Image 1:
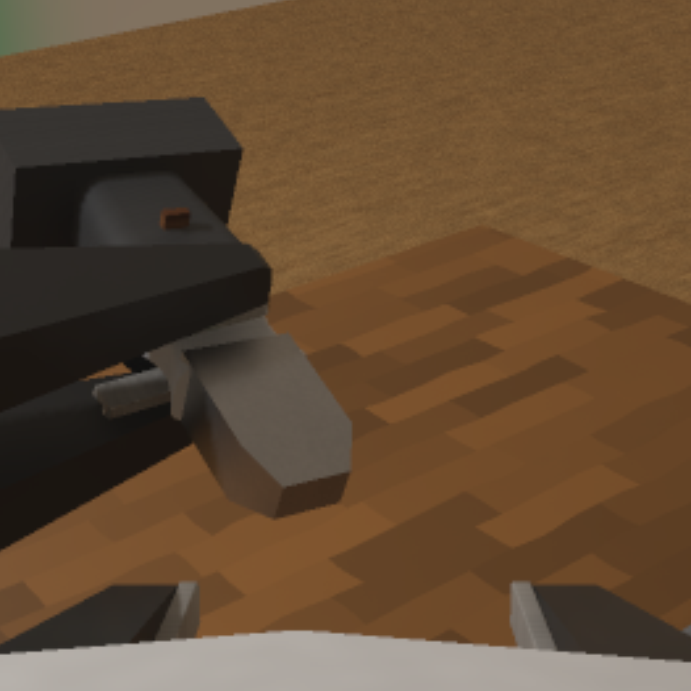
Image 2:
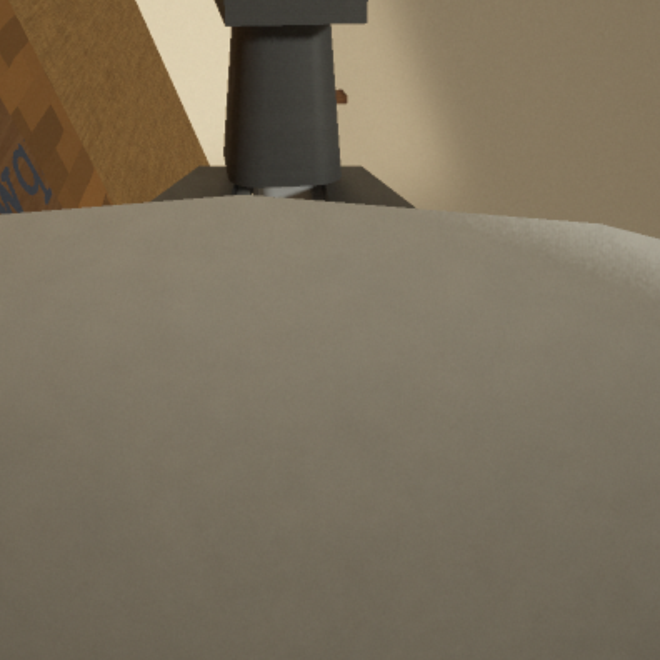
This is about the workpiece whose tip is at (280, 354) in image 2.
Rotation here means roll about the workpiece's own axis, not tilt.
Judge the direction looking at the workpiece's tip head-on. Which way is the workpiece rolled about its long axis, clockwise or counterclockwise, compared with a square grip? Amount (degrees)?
Clockwise, 7.7°

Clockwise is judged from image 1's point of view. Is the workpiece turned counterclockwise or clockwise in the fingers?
Clockwise

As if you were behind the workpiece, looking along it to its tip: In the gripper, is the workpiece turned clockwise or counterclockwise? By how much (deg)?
Counterclockwise, 7.7°

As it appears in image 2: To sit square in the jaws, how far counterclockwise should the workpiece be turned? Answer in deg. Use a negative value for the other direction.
-7.7
